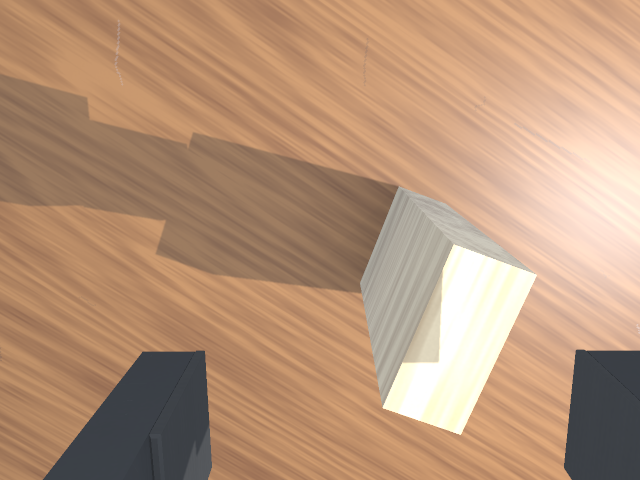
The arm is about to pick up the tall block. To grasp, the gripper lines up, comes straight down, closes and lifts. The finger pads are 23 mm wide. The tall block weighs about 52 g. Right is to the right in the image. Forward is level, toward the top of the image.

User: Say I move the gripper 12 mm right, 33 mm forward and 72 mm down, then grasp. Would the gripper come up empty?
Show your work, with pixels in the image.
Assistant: Open fingertips: (299, 175) and (517, 173)
Their height above the table: 59 mm
Way in: clear.
The fingers overlap it by 40 mm from their tips.
They meet a corner or a slope.
That's too steep for friction to hold.
Answer: Yes
